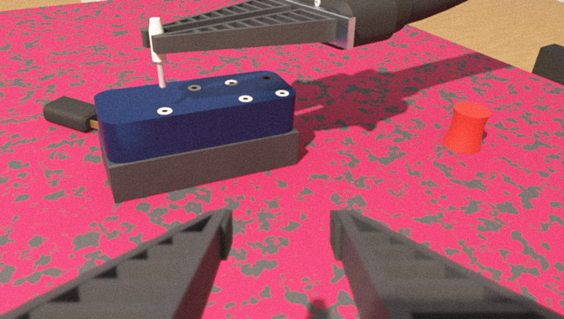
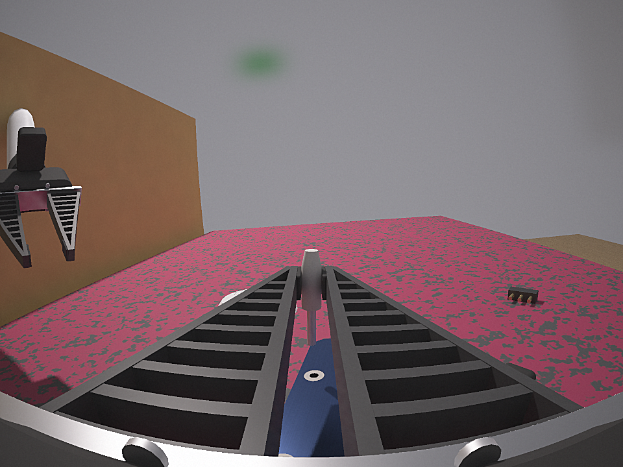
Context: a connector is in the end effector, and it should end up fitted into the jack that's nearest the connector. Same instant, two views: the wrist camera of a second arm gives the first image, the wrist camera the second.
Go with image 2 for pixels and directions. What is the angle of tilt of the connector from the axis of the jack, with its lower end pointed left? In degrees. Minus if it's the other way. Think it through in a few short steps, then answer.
Lower end at x=311, y=344
30 mm back along its center line: x=311, y=280
If it were straight, that would be at x=306, y=280
The difference has a component of 5.2 px right
At about 2.39 px/mm, that's 5.2 / 2.39 = 2.2 mm
Its top leans asin(2.2 / 30) = 4° that way, so its lower end points left
So: 4

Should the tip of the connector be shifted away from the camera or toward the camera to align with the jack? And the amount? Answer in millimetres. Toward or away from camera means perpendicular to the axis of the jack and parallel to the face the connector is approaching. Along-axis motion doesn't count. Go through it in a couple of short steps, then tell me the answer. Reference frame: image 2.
Image 2: lower end at x=311, y=344, jack at x=314, y=375
Image 1: lower end at x=162, y=87, jack at x=164, y=111
Let g be the gap along the axis, d the offset away from image 2's camera, and s the offset to the right in image 2
s ≈ 0.0 mm
In image 2 it looks 14.0 mm out along the axis: 0.84 g + 0.54 d = 14.0
In image 1 it looks 0.1 mm across the axis (right is positive): -0.91 d - 0.42 s = 0.1
Solving: g = 16.7 mm, d = -0.1 mm
So: Away, 0.1 mm
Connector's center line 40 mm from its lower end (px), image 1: x=155, y=23
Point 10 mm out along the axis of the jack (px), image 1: x=163, y=97
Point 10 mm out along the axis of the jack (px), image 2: x=312, y=357
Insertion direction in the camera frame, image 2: [0.07, 0.99, 0.14]
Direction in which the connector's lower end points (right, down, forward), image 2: [0.00, 0.99, 0.14]
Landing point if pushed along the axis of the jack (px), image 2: x=314, y=375
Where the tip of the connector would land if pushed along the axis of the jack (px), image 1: x=164, y=110
